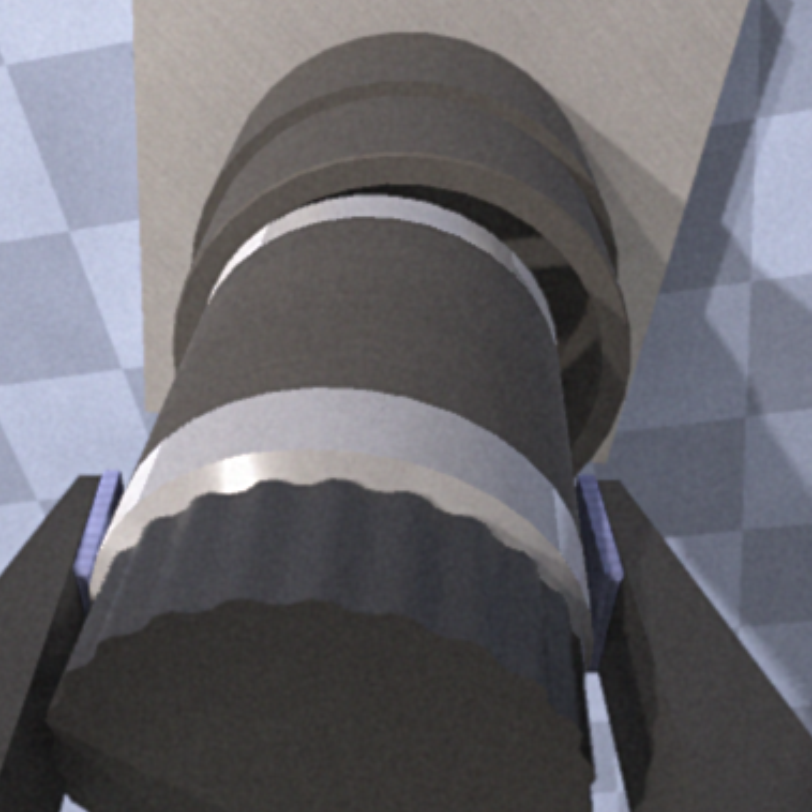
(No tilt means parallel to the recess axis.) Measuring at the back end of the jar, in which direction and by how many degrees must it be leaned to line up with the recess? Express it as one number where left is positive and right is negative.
-2°
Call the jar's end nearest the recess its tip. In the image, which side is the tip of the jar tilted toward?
Right
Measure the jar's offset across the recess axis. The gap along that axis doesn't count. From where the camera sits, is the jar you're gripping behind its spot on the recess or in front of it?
In front
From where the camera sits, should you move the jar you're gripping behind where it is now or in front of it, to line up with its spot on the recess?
Behind
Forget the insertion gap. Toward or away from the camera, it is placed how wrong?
Too much toward the camera
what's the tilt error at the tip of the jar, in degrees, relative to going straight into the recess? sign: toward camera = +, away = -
+2°
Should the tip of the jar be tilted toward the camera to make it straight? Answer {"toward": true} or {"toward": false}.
{"toward": false}
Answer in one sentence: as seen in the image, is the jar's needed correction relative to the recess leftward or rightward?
Its needed correction is rightward.
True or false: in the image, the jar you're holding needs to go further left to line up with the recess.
False
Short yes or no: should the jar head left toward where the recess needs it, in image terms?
No
